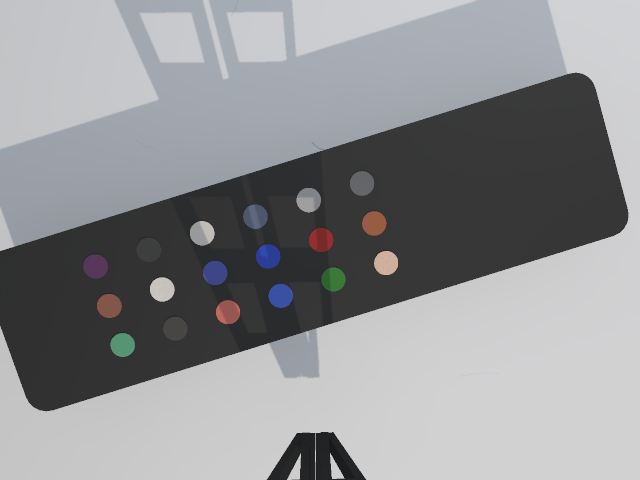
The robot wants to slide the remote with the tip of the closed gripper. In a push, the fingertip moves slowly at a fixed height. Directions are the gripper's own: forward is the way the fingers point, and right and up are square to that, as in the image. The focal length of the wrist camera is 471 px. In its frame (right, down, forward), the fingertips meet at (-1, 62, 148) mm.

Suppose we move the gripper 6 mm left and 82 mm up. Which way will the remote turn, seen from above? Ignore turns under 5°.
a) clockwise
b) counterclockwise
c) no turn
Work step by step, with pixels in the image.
The push goes from (315, 438) to (292, 175).
In the image, it goes mostly up.
The center of mass is at (308, 241).
The push's line passes left of the center of mass.
Pushing up, left of the center of mass, turns it clockwise.
Answer: a

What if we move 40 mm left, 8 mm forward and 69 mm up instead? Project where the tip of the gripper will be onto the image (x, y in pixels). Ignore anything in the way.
(185, 220)
